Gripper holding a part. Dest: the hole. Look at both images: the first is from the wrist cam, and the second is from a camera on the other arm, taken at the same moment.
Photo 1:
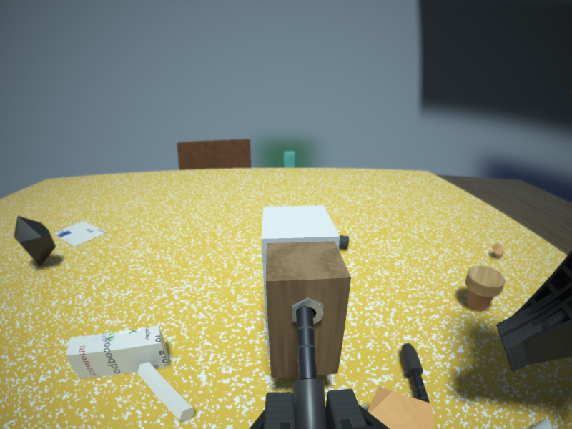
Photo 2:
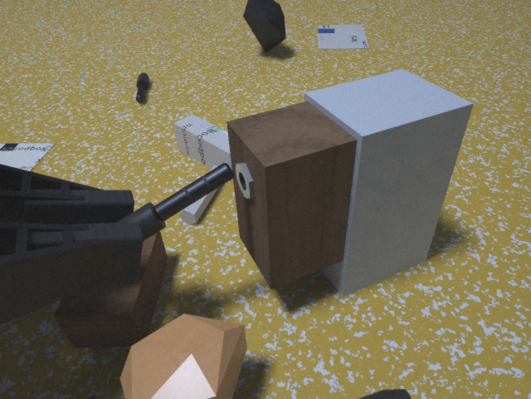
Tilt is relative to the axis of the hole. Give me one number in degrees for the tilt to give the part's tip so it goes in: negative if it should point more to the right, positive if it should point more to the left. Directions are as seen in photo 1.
+5.1°
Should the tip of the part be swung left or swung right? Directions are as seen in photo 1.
It should be swung left.
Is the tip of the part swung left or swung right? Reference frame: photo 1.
It's swung right.
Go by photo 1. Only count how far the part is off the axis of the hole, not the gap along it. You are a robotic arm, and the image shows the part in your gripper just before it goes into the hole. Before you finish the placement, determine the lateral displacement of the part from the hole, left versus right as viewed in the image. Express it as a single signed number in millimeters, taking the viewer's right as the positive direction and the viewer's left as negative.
-1.1 mm
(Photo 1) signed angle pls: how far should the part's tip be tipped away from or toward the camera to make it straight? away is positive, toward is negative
+20.2°
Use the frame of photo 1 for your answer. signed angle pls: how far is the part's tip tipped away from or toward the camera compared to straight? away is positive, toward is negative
-20.2°
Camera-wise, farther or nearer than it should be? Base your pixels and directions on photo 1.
Nearer
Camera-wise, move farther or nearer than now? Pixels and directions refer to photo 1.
Farther
